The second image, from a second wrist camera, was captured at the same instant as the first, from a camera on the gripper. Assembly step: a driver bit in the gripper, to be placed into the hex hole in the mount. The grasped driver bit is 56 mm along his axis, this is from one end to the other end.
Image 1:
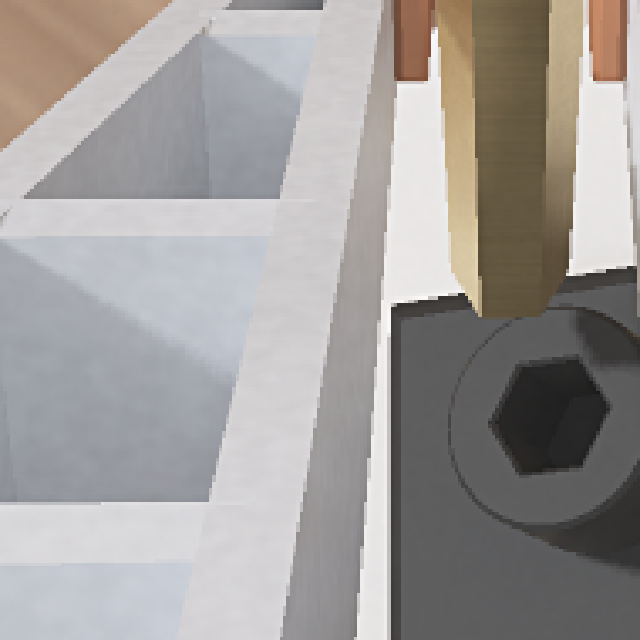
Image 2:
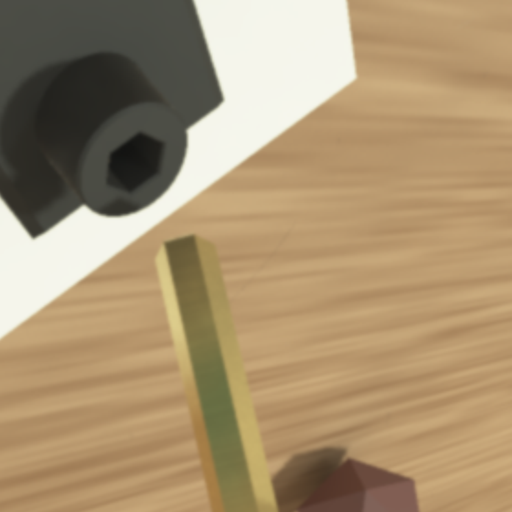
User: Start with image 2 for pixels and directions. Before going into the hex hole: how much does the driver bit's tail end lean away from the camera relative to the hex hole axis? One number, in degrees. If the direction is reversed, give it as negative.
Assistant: +1
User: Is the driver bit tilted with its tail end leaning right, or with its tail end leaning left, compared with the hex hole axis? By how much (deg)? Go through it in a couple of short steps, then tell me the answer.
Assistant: Tip at (184, 248)
30 mm back along its center line: (235, 471)
If it were straight, that would be at (325, 419)
The difference has a component of 102.9 px left
At about 8.27 px/mm, that's 102.9 / 8.27 = 12.4 mm
Its tail end leans asin(12.4 / 30) = 24° that way, so its tip points right
Final answer: Left, 24 degrees
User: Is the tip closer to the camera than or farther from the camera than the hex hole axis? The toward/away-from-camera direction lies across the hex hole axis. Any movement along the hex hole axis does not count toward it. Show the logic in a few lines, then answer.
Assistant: Image 2: tip at (184, 248), hex hole at (135, 165)
Image 1: tip at (510, 272), hex hole at (549, 415)
Let g be the gap along the axis, d the offset away from image 2's camera, and s the offset to the right in image 2
s ≈ -1.9 mm
In image 2 it looks 10.7 mm out along the axis: 0.77 g + 0.64 d + 0.01 s = 10.7
In image 1 it looks -6.9 mm across the axis (down is positive): -0.72 d + 0.69 s = -6.9
Solving: g = 7.5 mm, d = 7.8 mm
Final answer: Farther
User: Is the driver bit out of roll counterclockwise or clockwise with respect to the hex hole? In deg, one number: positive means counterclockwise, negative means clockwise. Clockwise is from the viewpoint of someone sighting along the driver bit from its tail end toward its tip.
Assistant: 0
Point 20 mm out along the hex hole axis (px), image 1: (420, 342)
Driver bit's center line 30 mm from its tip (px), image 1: (510, 59)
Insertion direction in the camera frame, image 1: [0.33, 0.36, 0.87]
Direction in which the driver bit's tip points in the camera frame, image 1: [-0.08, 0.48, 0.87]
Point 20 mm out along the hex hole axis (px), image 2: (230, 279)
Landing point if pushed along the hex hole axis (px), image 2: (151, 208)
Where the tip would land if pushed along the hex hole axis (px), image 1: (554, 302)
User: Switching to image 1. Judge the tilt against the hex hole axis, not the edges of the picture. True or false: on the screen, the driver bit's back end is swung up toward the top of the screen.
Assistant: True
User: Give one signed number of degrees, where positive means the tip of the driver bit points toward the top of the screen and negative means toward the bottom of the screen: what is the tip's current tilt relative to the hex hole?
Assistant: -6
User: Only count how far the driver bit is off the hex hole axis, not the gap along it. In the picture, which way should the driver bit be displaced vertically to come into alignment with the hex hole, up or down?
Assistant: Down
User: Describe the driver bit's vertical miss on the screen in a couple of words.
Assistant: Too far up
